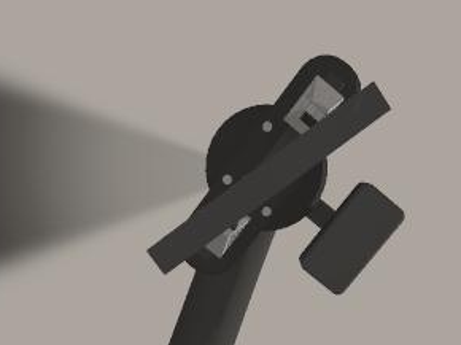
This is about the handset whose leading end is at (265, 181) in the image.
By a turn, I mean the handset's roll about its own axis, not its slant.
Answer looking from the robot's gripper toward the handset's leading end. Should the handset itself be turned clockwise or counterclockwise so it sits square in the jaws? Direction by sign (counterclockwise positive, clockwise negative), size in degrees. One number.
-16
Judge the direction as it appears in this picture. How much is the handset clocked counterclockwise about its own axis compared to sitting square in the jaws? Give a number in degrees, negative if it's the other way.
-16
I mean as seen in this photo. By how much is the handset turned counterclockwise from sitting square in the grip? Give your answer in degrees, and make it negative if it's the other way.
-16
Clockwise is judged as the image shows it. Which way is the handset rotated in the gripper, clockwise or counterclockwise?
Clockwise
